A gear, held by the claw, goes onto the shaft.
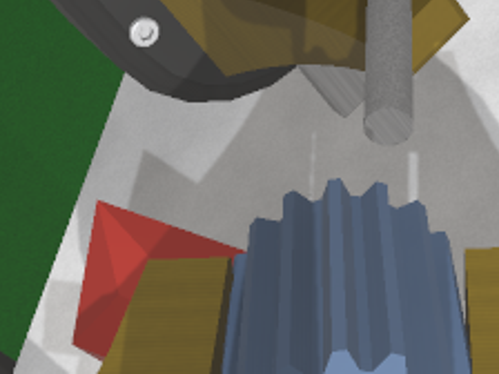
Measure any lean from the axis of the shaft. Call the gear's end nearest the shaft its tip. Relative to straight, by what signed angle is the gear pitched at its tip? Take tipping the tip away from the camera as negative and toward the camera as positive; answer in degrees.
-15°
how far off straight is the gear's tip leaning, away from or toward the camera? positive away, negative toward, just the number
+15°
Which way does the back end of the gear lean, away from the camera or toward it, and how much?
Toward the camera, 15 degrees.
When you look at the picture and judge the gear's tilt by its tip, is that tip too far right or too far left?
The tip is too far left.
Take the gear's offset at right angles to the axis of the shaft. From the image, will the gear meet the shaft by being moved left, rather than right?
No
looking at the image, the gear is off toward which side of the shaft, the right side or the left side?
the left side
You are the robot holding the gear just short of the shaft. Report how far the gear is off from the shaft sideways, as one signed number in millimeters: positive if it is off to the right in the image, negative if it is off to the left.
-3.9 mm
